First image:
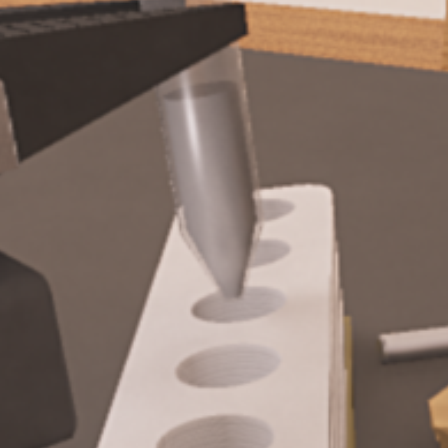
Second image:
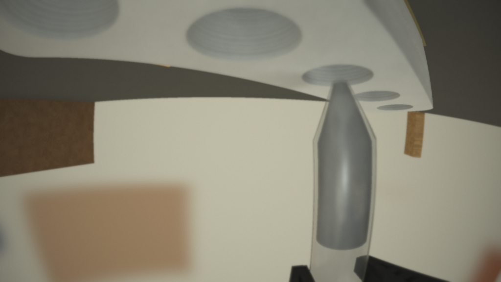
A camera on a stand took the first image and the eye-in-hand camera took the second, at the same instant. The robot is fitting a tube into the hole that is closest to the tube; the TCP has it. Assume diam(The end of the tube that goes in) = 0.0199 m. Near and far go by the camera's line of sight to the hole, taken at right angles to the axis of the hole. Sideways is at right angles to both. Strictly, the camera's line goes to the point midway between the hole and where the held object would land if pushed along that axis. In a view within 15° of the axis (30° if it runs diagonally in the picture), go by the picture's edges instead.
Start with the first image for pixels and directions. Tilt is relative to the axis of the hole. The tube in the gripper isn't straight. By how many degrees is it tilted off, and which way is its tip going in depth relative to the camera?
2°, tip toward the camera
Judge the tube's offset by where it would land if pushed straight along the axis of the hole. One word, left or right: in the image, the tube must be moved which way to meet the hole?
right
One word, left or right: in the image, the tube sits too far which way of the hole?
left
